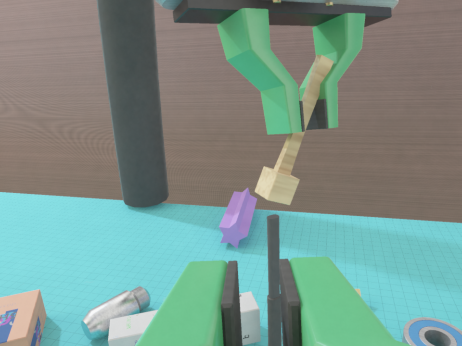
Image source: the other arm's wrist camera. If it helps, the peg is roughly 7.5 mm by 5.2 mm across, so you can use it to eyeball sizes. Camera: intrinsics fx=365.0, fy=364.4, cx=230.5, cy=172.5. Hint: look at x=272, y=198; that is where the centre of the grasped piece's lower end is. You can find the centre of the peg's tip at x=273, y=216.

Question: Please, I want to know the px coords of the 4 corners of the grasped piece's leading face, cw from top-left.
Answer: x=253, y=191, x=276, y=196, x=290, y=205, x=267, y=200

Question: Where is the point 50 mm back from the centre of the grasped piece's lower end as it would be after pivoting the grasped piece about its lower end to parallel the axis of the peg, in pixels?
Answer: x=270, y=112

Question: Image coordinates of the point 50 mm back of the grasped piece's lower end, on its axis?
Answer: x=303, y=116

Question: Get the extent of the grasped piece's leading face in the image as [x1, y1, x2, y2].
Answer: [253, 191, 290, 205]

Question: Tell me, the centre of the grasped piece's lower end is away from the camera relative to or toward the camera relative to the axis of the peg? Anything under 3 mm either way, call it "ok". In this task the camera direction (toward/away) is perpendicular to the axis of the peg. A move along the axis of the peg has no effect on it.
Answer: ok

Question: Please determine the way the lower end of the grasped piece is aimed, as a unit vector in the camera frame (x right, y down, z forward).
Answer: [-0.33, 0.93, 0.14]

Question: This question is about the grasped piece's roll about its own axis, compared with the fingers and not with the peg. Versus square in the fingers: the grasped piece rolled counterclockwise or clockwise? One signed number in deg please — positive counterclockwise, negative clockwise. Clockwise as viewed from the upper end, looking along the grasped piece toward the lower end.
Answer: 0

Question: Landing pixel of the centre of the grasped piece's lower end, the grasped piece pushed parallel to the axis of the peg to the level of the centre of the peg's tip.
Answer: x=272, y=215

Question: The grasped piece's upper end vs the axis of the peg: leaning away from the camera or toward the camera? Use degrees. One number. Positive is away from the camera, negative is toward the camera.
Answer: 13
